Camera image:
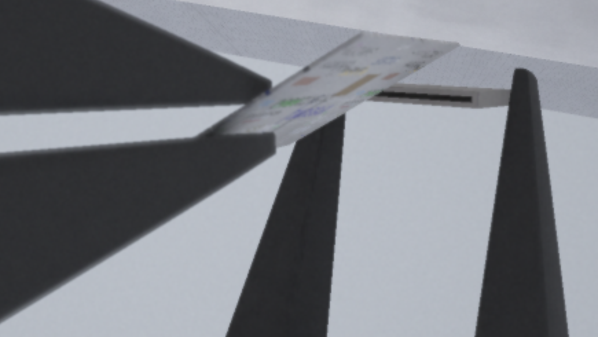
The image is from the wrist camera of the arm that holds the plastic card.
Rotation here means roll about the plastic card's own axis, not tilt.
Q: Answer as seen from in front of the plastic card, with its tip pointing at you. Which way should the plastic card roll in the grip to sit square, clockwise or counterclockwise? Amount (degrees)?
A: counterclockwise, 26°
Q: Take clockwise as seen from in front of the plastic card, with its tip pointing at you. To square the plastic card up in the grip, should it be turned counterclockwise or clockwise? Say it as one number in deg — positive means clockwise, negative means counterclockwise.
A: -26
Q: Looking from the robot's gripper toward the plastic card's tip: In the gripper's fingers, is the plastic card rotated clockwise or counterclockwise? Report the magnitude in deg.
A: counterclockwise, 26°
